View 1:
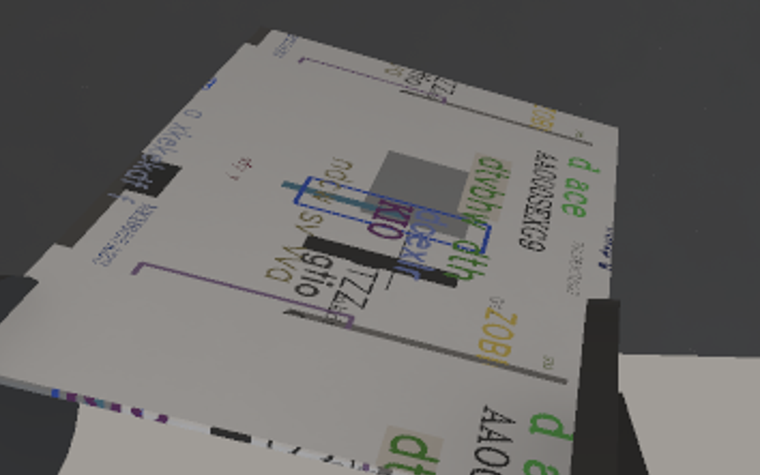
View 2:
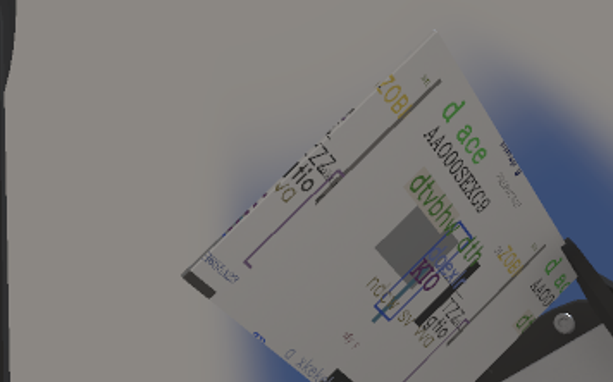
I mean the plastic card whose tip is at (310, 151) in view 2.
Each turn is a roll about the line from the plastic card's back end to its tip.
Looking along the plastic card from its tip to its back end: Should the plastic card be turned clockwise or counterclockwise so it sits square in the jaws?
clockwise
